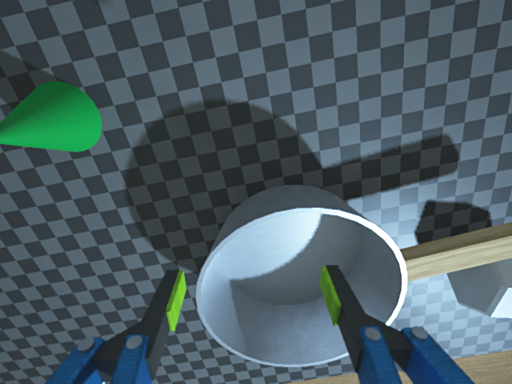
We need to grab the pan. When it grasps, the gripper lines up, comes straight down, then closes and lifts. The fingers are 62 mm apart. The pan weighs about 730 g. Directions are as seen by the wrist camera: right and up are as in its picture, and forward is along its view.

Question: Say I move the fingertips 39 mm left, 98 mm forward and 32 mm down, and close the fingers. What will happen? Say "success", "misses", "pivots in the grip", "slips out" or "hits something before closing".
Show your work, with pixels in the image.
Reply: Open fingertips: (169, 279) and (244, 277)
Their height above the table: 49 mm
Way in: clear.
The fingers overlap it by 15 mm from their tips.
Width at the pads: 8 mm
Once gripped, the pads press on it about 10° from head-on.
Weight: about 730 g
Center of mass: (299, 264), 85 mm horizontally from the middle of where it's gripped
That's more twist than the pads can resist.
Answer: pivots in the grip
